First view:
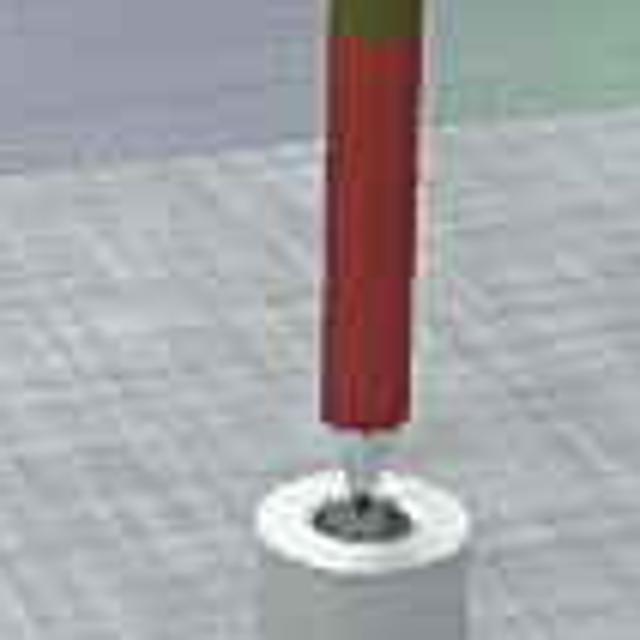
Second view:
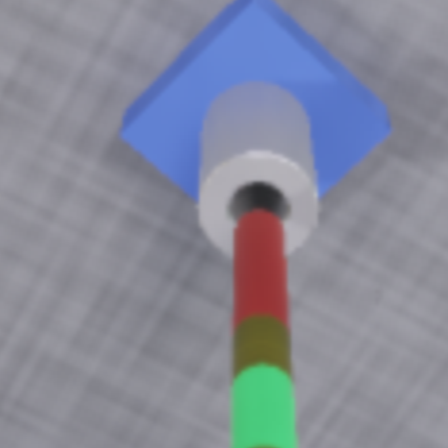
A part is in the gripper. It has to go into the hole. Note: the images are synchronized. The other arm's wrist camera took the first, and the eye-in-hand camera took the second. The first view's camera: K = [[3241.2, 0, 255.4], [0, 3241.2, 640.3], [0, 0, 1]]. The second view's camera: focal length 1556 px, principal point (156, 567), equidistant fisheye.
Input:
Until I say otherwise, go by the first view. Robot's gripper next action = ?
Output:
It's lined up and straight, so slide it straight in.
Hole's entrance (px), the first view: (363, 517)
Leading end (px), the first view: (361, 515)
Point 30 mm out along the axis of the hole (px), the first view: (375, 174)
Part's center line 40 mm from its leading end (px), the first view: (374, 48)
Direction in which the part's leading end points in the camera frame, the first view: [-0.01, 0.88, 0.48]
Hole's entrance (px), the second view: (258, 209)
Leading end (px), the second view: (258, 208)
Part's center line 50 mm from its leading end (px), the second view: (262, 372)
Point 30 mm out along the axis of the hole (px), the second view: (261, 300)
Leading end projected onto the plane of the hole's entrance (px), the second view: (258, 208)
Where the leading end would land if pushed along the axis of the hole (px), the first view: (361, 516)
